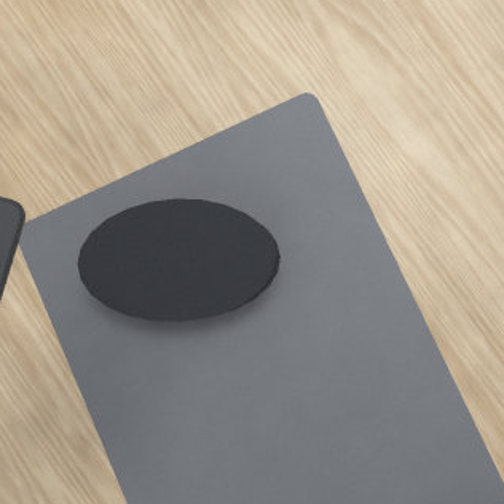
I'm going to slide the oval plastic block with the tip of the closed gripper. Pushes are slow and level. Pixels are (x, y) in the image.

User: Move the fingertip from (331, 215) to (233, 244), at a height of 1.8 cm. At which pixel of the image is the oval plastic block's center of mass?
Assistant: (181, 260)

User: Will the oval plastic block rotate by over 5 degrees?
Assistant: No.
